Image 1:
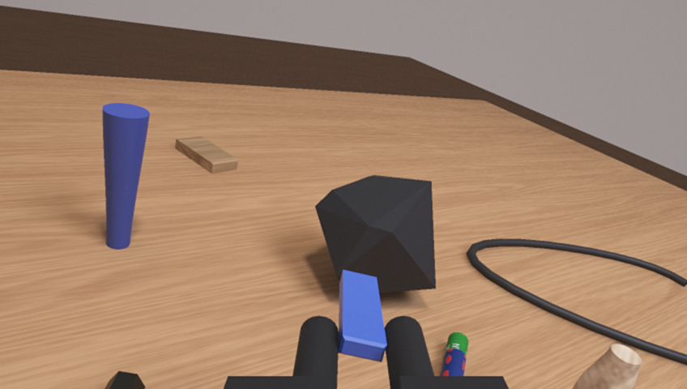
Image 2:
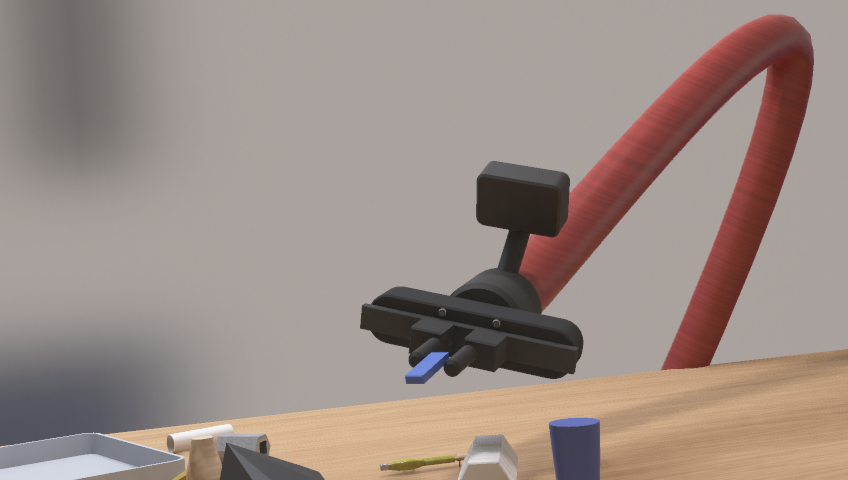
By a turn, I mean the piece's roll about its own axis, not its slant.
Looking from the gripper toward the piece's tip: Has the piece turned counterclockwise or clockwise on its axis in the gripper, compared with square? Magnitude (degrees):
Clockwise, 14 degrees
